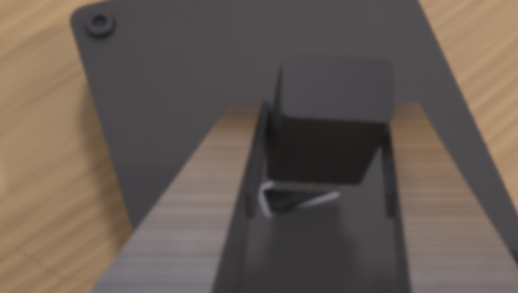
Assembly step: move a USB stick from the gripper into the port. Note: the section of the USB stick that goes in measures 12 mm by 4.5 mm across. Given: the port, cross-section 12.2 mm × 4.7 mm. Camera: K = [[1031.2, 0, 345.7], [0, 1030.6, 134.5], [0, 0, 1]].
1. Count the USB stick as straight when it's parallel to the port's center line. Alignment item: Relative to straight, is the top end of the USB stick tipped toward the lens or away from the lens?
The top end is tipped 4° toward the lens.
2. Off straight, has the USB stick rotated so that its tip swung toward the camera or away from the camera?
Away from the camera
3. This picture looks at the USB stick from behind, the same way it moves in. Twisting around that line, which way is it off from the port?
Clockwise.
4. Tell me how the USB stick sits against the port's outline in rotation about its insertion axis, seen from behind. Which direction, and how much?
Clockwise, 20 degrees
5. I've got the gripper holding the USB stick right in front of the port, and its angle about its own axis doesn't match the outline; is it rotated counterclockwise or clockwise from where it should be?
It's rotated 20° clockwise from where it should be.
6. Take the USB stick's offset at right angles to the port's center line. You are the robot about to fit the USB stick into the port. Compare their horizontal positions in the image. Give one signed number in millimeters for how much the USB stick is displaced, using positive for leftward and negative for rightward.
-1.5 mm
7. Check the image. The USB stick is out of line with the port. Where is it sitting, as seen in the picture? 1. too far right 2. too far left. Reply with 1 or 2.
1
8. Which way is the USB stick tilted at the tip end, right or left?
Left
